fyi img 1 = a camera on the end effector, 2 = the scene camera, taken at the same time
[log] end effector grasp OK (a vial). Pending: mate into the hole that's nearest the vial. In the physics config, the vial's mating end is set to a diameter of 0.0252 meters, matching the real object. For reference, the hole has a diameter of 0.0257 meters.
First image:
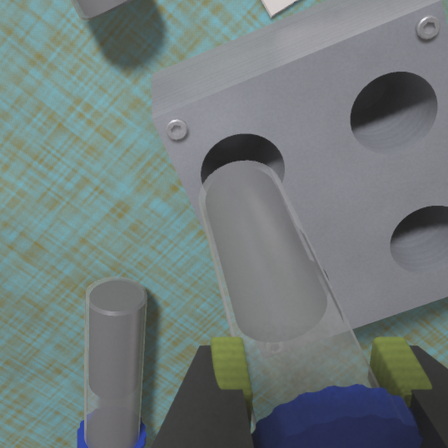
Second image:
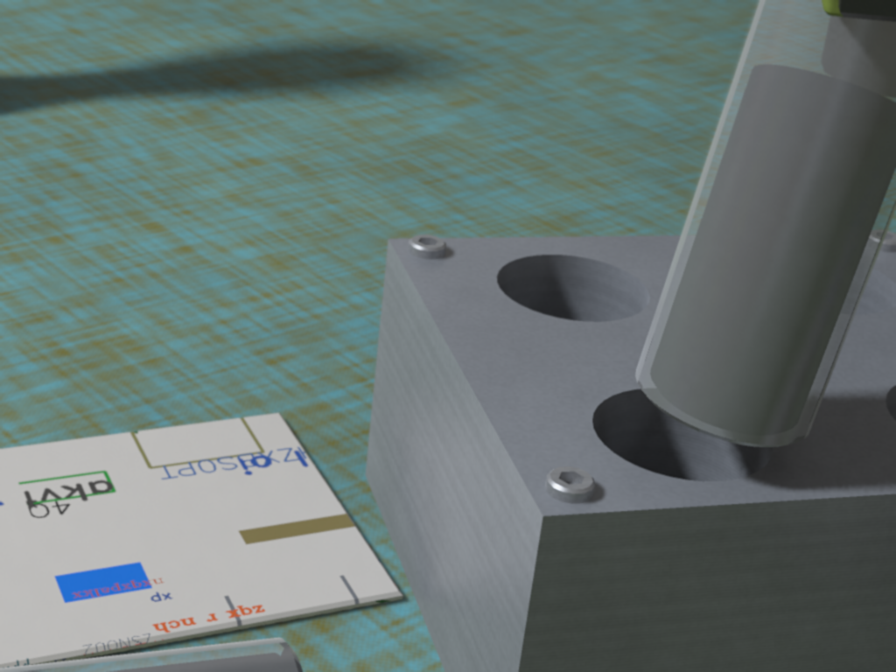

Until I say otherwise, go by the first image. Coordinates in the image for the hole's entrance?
(242,172)
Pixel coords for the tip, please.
(239,194)
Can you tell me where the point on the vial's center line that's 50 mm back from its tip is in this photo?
(286,324)
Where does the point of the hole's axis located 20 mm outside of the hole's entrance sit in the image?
(253,204)
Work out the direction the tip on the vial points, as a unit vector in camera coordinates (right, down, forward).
[-0.10, -0.51, 0.85]
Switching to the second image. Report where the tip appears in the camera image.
(720,405)
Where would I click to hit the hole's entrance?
(682,432)
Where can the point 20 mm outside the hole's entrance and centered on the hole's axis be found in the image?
(707,306)
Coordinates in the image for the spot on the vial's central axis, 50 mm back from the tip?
(844,62)
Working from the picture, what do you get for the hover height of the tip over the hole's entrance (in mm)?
6.1 mm
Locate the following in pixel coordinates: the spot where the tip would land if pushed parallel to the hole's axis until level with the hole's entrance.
(712,442)
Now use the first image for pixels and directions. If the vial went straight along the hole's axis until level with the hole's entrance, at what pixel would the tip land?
(237,185)
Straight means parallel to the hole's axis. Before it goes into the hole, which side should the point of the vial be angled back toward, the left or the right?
It should be angled back toward the right.
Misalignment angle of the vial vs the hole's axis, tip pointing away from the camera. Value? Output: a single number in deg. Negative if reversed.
-9
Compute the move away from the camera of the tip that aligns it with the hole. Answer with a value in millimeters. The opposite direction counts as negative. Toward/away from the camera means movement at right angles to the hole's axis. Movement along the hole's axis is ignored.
-3.6
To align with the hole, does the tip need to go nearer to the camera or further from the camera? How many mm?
Nearer, 3.6 mm
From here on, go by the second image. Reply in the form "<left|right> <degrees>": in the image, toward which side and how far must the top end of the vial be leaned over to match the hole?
left 7
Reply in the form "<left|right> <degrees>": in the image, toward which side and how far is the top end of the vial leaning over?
right 7
